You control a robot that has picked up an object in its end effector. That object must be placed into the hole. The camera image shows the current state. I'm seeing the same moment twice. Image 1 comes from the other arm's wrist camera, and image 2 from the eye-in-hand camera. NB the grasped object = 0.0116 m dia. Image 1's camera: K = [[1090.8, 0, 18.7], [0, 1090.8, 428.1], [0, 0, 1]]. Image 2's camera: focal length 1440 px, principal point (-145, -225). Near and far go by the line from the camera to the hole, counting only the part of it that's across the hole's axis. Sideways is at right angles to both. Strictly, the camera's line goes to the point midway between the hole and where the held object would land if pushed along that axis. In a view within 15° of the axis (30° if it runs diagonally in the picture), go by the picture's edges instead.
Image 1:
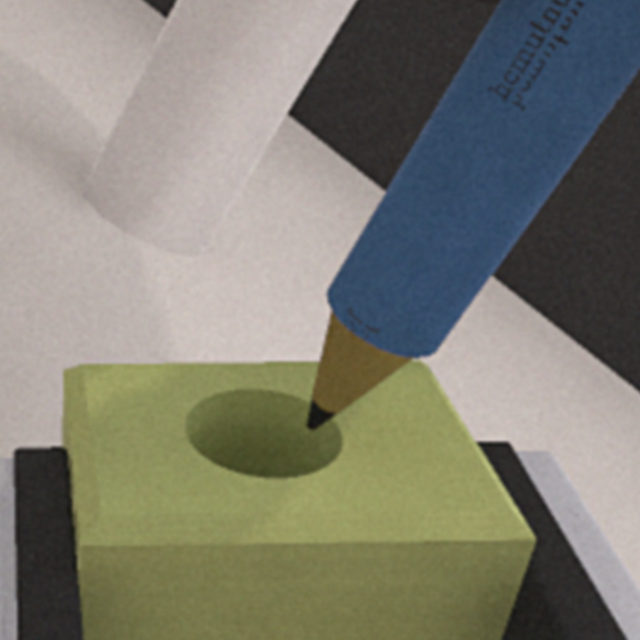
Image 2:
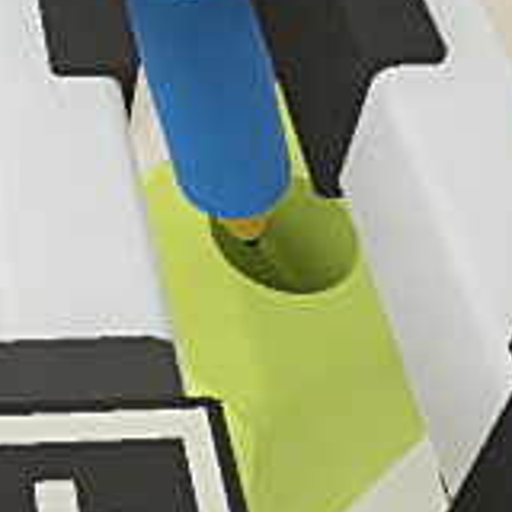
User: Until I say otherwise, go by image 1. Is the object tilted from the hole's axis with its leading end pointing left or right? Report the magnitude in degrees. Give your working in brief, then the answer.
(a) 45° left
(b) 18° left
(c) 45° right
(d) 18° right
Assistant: Leading end at (311, 426)
30 mm back along its center line: (475, 177)
If it were straight, that would be at (363, 143)
The difference has a component of 116.7 px right
At about 12.23 px/mm, that's 116.7 / 12.23 = 9.5 mm
Its back end leans asin(9.5 / 30) = 18° that way, so its leading end points left
So: b
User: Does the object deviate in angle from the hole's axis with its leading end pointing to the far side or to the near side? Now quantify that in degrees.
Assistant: far side, 2°
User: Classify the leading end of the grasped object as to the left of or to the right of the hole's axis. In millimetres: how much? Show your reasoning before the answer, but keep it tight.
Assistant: Leading end at (311, 426), hole at (262, 431)
Gap along the axis ≈ 0.9 mm
Pushed straight in, it lands at (309, 433)
Its miss has a component of 46.6 px right
Scale that way ≈ 9.97 px/mm
Offset = 46.6 / 9.97 = 4.7 mm
So: right, 4.7 mm
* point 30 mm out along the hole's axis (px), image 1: (305, 151)
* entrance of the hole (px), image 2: (283, 229)
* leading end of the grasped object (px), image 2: (252, 243)
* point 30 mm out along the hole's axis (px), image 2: (340, 38)
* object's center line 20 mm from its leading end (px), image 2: (225, 137)
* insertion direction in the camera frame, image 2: [-0.01, 0.81, 0.59]
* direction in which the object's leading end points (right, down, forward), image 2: [0.30, 0.73, 0.62]
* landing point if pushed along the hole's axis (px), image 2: (250, 248)
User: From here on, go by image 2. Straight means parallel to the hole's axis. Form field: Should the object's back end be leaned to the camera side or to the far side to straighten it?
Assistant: The back end should be leaned 12° to the far side.
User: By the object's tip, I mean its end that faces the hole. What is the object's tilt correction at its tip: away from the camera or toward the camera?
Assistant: The tip needs 12° toward the camera.
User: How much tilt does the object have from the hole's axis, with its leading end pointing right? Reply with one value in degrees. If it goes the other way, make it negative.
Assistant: +15
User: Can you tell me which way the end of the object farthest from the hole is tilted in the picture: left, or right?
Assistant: Left
